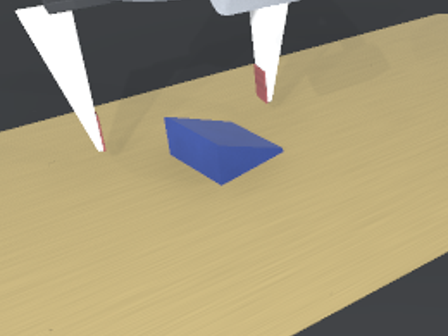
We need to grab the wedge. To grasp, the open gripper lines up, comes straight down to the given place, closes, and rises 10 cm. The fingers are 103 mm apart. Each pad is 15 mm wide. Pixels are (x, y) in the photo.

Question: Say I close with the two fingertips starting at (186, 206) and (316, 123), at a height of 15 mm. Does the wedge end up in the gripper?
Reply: No.
